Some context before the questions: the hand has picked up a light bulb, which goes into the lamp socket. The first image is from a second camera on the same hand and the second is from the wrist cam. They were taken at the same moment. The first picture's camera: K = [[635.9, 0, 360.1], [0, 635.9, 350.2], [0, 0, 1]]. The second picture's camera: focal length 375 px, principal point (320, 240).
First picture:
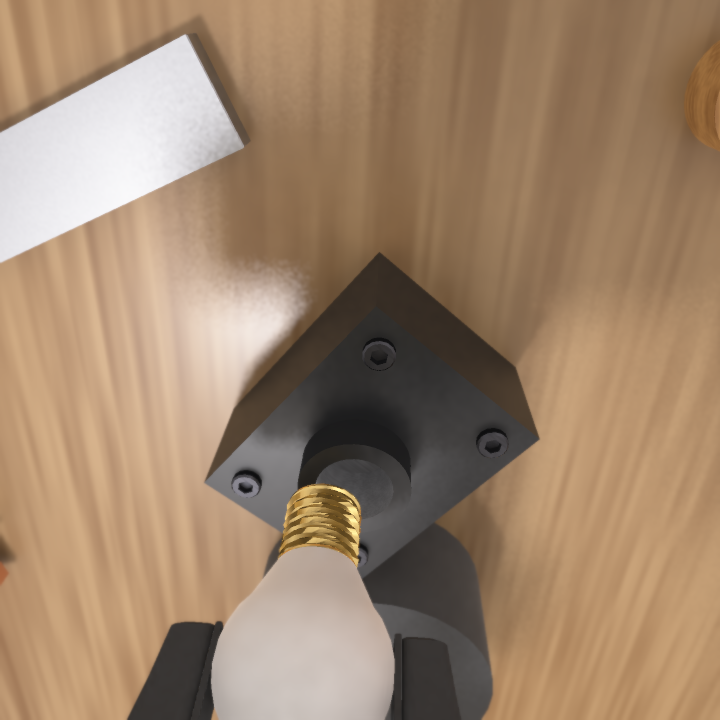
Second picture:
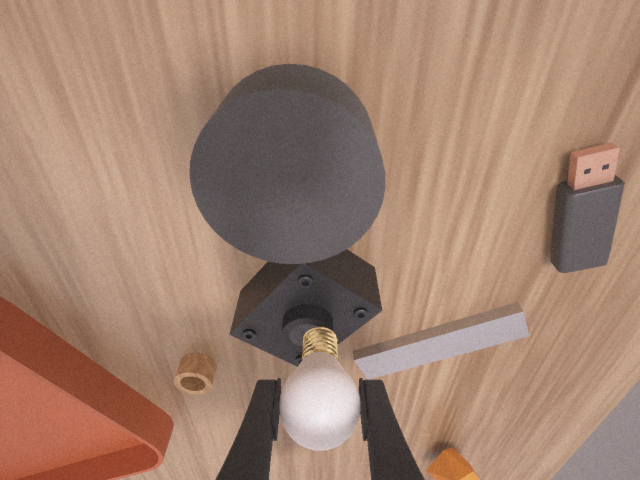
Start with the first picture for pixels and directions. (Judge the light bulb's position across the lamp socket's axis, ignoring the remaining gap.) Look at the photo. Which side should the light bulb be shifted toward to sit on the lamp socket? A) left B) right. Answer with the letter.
B

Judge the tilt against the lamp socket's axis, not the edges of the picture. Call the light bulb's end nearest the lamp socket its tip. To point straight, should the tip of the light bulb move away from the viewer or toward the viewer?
away

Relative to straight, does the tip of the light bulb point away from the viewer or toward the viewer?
toward

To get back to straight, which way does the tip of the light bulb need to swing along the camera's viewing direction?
Away from the camera

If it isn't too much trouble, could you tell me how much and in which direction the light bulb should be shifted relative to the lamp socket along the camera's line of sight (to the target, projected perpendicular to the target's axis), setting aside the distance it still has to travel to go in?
1.9 mm toward the camera

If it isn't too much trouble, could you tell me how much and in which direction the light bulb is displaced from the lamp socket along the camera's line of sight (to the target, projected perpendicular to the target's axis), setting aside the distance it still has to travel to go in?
1.9 mm away from the camera
